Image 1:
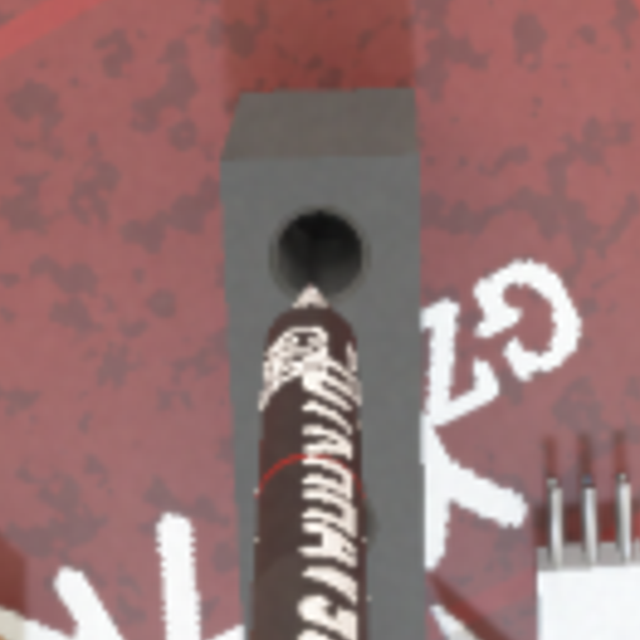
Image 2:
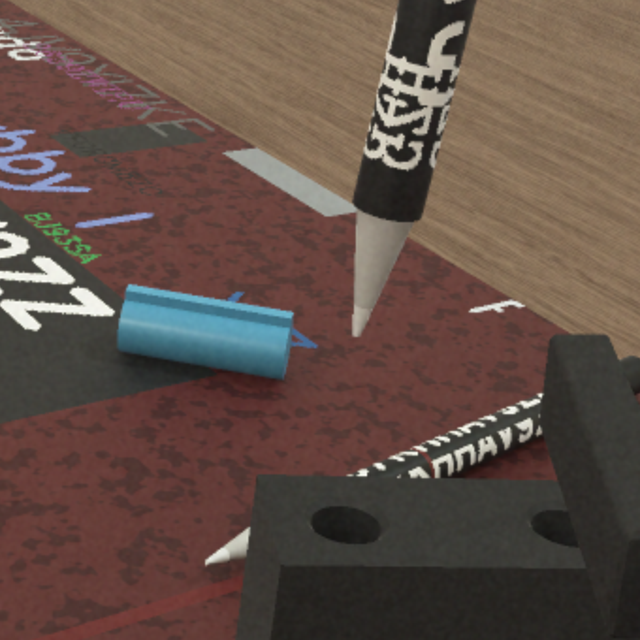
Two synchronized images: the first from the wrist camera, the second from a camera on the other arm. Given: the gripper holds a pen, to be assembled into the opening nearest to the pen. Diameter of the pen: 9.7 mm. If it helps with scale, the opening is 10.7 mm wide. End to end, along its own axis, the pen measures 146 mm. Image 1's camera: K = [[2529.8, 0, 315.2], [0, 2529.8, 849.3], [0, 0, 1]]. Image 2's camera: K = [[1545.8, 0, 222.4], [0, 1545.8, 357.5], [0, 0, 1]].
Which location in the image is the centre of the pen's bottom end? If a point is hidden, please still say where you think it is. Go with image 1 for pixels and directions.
(311, 290)
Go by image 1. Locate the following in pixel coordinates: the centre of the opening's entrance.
(319, 256)
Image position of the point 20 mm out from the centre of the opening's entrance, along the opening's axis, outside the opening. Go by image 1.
(315, 294)
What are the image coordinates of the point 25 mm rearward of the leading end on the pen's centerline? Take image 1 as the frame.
(310, 367)
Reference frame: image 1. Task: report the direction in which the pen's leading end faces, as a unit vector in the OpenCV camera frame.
[0.00, -0.51, 0.86]
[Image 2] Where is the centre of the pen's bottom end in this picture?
(356, 335)
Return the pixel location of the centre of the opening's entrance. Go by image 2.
(347, 520)
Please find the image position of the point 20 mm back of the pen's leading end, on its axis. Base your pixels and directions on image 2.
(388, 202)
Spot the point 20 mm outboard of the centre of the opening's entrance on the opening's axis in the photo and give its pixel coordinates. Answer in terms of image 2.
(366, 403)
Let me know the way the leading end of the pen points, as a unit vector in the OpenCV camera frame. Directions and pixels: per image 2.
[-0.18, 0.89, 0.42]
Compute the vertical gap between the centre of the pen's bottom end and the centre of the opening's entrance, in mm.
31
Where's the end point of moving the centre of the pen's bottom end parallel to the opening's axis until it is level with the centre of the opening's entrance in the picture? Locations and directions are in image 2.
(327, 519)
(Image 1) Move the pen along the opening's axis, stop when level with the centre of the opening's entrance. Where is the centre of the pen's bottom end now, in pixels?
(318, 232)
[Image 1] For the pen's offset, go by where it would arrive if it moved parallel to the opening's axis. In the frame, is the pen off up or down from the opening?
up
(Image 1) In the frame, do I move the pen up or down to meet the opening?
down
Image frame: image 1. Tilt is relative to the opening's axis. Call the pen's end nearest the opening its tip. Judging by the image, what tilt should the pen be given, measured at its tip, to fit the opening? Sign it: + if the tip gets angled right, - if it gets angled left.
2°
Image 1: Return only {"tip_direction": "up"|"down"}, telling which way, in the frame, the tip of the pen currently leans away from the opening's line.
{"tip_direction": "up"}
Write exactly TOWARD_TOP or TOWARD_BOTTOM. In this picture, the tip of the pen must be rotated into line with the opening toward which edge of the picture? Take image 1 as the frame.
TOWARD_BOTTOM
